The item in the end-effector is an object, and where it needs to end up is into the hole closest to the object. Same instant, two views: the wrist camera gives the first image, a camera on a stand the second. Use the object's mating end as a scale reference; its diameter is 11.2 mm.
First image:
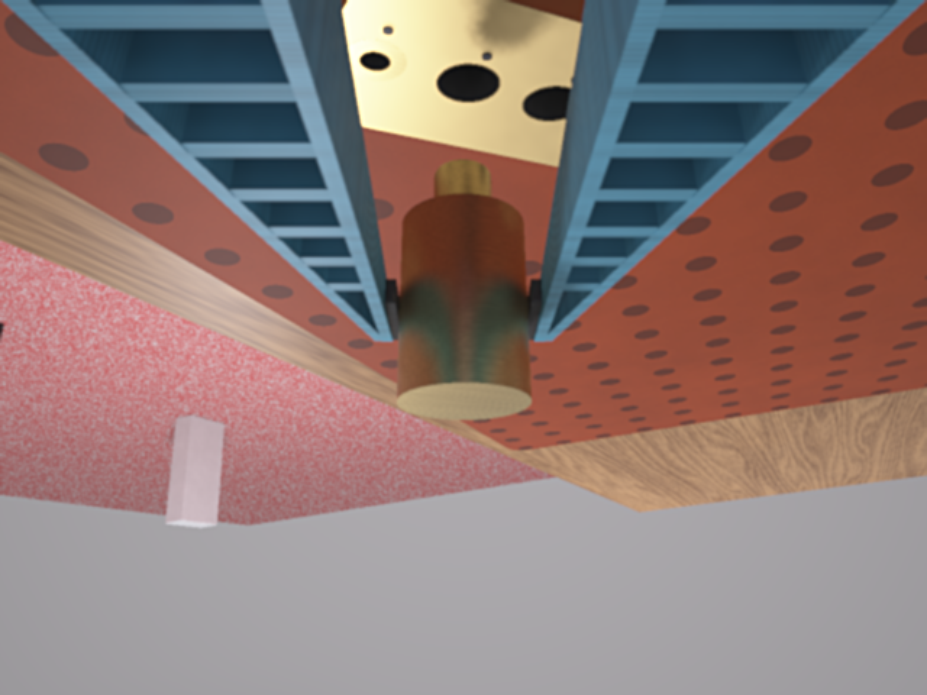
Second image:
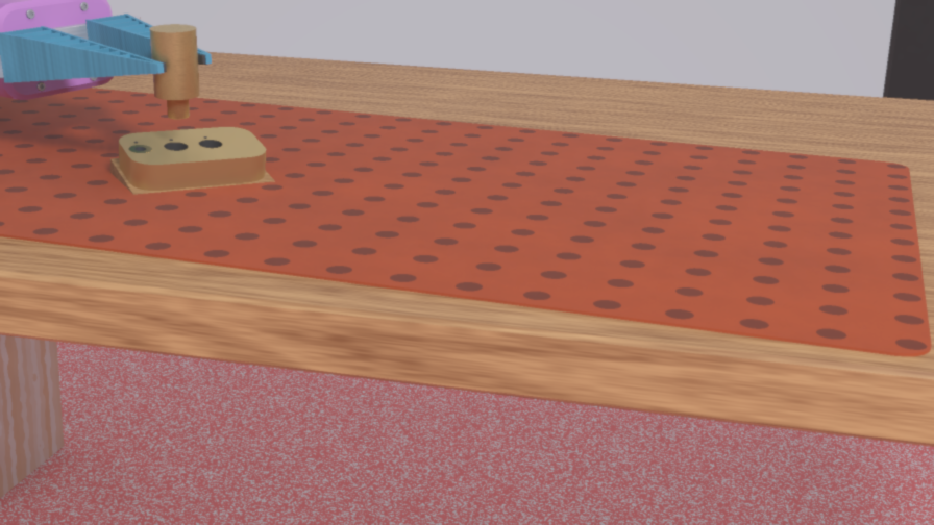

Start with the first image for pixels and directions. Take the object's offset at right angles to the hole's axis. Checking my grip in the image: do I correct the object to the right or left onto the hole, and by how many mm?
Right, 1.1 mm
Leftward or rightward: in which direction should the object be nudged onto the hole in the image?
Rightward
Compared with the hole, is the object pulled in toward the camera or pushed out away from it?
Pushed out
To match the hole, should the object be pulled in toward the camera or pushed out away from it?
Pulled in
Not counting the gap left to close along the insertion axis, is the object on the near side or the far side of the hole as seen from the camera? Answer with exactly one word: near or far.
far
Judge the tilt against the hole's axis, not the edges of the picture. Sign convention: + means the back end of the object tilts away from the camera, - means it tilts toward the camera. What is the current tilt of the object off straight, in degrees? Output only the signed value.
-7
